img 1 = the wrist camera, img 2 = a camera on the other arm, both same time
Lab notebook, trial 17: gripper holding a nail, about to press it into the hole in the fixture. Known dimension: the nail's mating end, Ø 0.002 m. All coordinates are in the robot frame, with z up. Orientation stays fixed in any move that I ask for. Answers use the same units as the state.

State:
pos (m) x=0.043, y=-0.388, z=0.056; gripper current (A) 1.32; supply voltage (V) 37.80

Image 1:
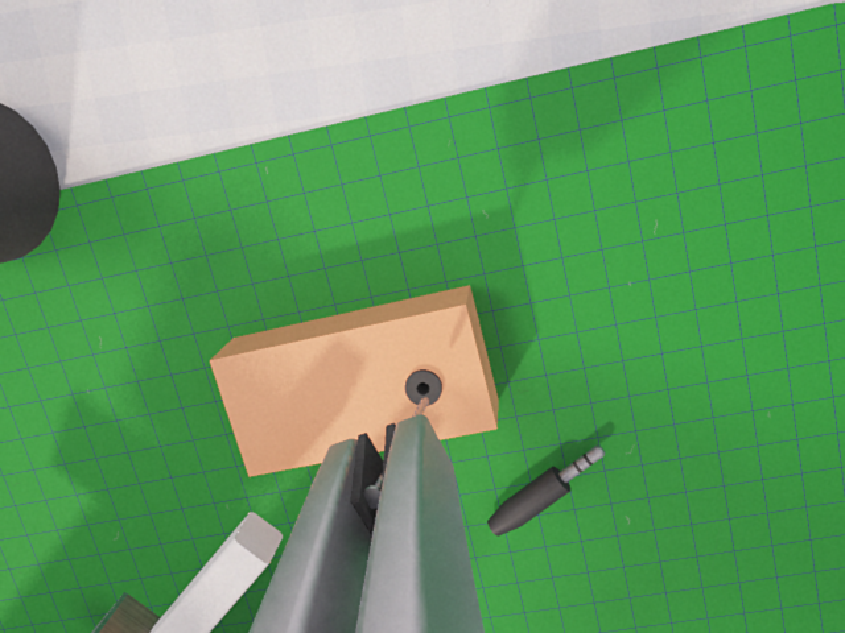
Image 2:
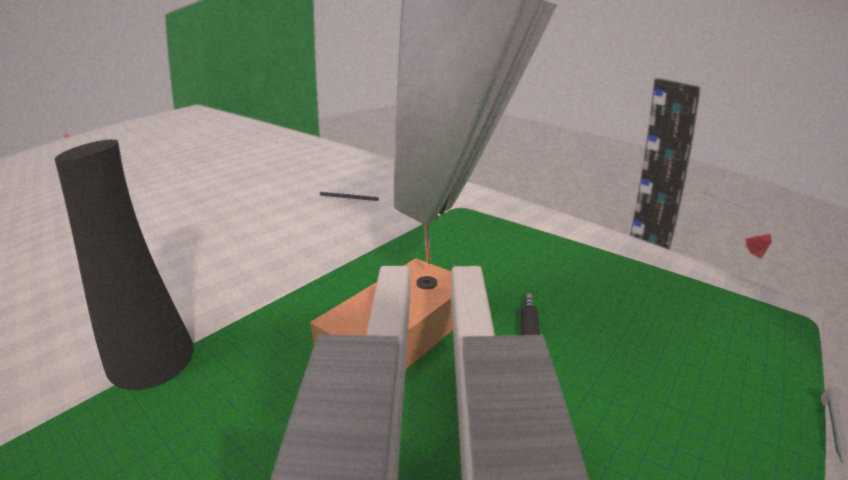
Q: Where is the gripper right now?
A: x=0.043, y=-0.388, z=0.056
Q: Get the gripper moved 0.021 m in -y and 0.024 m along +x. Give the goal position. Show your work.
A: Now at x=0.043, y=-0.388, z=0.056
Move by x=0.024, y=-0.021, z=0.000
x: 0.043 + 0.024 = 0.067
y: -0.388 - 0.021 = -0.409
z: 0.056 + 0.000 = 0.056
=> x=0.067, y=-0.409, z=0.056
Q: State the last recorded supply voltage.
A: 37.80 V
